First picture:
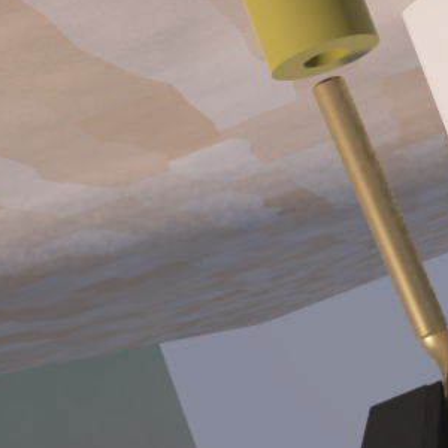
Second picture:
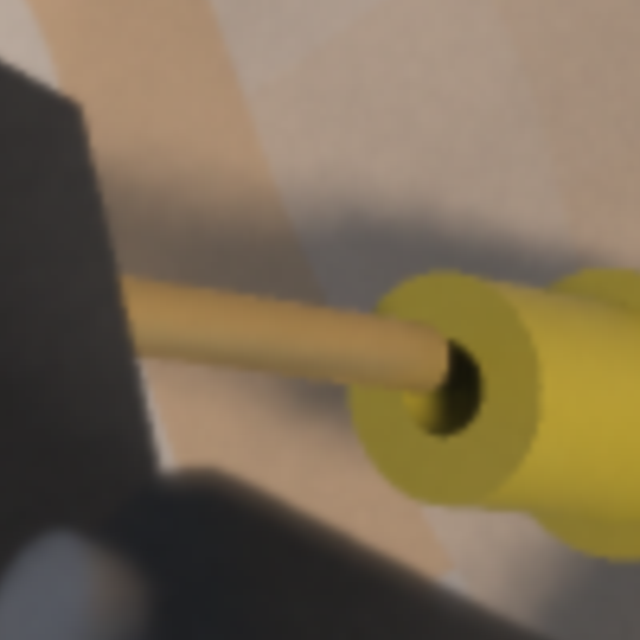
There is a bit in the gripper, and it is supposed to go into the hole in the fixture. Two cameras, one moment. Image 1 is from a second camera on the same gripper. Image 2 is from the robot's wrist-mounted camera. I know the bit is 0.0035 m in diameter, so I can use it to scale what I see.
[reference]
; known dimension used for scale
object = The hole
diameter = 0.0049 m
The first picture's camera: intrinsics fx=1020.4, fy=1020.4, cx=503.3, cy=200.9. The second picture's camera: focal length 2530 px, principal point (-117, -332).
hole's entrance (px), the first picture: (326, 58)
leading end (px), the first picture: (326, 81)
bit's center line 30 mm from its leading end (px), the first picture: (439, 349)
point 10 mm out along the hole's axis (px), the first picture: (360, 148)
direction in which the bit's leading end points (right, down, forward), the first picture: [-0.39, -0.92, 0.04]
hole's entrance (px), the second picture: (442, 387)
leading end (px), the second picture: (424, 358)
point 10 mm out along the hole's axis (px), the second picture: (327, 371)
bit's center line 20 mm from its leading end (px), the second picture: (163, 320)
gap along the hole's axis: 2 mm
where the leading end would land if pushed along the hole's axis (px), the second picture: (447, 361)
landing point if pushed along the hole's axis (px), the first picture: (320, 63)
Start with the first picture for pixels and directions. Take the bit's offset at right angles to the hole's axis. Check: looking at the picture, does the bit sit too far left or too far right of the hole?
Too far left
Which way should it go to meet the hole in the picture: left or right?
Right
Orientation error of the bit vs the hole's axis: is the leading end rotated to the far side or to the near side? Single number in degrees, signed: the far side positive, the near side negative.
-1.0
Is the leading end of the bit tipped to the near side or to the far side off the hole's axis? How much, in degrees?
near side, 1.0°
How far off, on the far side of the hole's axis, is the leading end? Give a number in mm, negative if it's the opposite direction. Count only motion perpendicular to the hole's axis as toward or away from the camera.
1
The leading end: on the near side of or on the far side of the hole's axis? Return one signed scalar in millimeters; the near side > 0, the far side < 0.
-1
